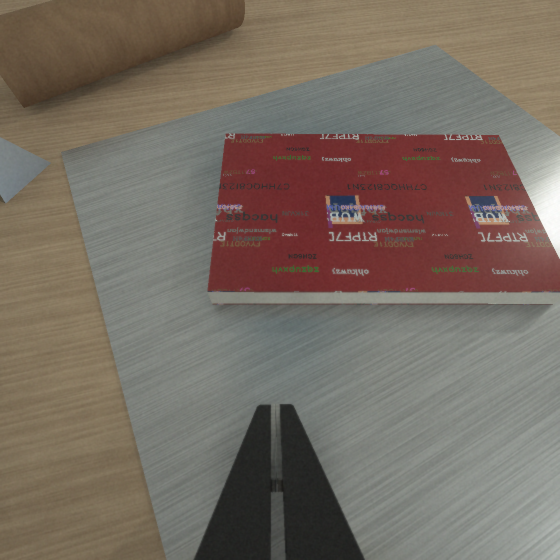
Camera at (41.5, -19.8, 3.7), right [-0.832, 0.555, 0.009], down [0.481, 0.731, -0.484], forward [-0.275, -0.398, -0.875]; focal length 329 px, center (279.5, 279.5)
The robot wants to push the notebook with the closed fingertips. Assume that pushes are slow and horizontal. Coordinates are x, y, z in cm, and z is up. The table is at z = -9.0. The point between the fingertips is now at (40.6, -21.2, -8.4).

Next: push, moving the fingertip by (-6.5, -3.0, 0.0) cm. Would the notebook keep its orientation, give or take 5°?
Yes.
